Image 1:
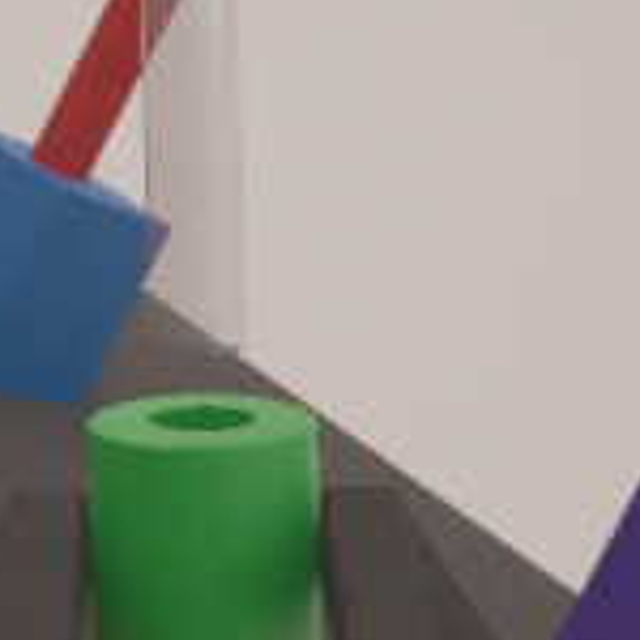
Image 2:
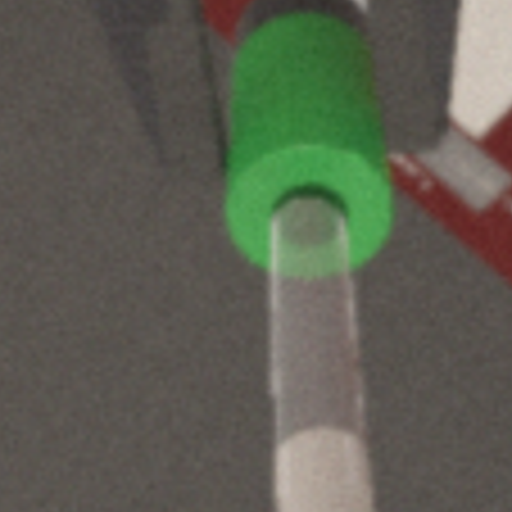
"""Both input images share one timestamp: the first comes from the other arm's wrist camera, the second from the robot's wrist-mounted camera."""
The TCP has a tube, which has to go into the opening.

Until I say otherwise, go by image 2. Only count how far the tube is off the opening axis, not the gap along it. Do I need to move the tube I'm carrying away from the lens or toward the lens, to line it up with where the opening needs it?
I need to move it away from the lens.

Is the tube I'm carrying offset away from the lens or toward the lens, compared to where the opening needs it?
It's offset toward the lens.

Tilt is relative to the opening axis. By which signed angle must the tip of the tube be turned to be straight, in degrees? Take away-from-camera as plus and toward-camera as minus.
+2°
